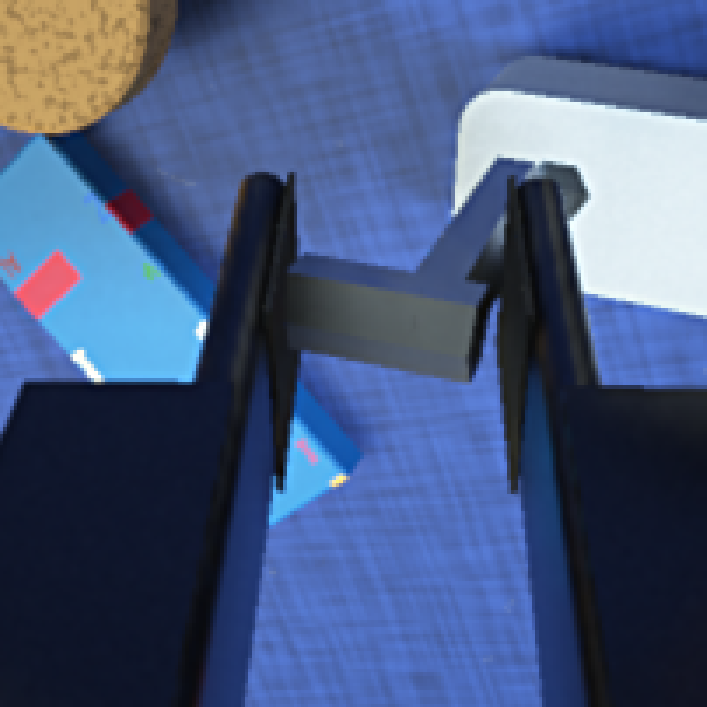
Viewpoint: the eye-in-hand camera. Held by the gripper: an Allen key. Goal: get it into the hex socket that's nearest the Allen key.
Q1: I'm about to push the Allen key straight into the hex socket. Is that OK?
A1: Not yet. Swing the Allen key's back end 3° left, pivoting on its leading end. Move the Allen key 1 mm right and 7 mm toward the bottom of the picture. Then slide it straight in.
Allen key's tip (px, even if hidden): (514, 187)
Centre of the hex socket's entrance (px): (556, 190)
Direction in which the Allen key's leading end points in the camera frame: [0.27, -0.36, 0.89]
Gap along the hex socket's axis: 19 mm
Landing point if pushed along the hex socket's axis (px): (549, 138)
